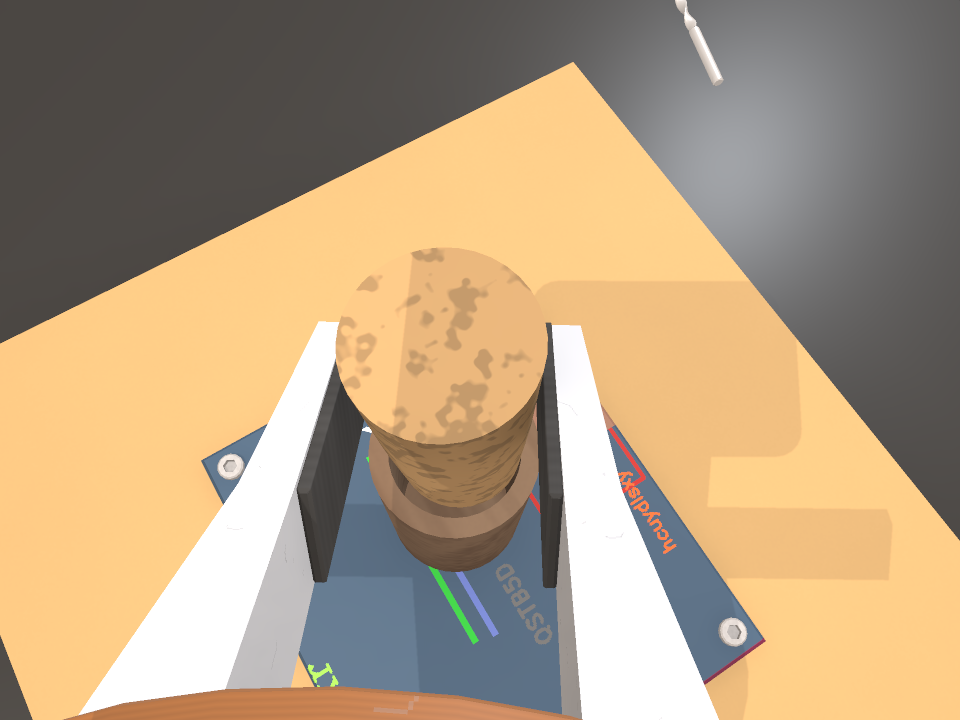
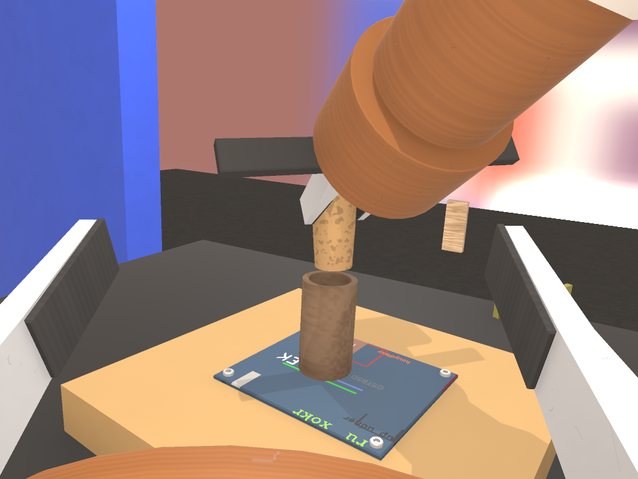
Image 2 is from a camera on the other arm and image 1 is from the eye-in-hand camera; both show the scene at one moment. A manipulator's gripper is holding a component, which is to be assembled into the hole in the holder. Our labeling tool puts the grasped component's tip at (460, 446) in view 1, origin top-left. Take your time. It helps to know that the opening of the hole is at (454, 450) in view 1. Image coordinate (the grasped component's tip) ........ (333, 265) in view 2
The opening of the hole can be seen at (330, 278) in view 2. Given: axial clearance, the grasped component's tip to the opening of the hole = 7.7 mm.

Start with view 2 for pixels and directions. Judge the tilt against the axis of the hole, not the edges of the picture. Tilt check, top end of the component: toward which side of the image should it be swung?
Right

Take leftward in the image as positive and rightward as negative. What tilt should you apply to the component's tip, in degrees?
3°

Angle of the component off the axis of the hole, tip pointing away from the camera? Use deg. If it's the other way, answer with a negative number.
+1

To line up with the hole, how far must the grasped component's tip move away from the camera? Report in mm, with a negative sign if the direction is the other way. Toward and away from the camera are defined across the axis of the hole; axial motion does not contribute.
+0.7

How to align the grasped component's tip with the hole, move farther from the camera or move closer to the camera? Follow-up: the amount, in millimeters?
0.7 mm farther
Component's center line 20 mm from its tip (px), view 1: (453, 408)
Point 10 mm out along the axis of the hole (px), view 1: (454, 435)
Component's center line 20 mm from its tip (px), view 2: (333, 228)
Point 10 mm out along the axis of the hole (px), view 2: (331, 260)
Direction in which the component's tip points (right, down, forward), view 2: [0.00, 0.97, 0.25]
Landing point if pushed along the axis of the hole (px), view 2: (332, 279)
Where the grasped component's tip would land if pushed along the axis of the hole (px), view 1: (459, 457)

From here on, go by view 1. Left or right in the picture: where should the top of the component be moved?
Right
